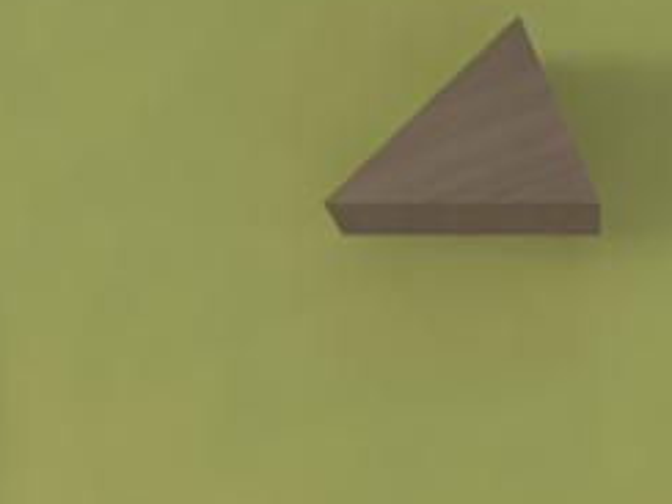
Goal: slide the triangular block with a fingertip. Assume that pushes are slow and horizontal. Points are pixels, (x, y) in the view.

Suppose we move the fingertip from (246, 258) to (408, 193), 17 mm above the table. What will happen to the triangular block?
It slides along with almost no turn.
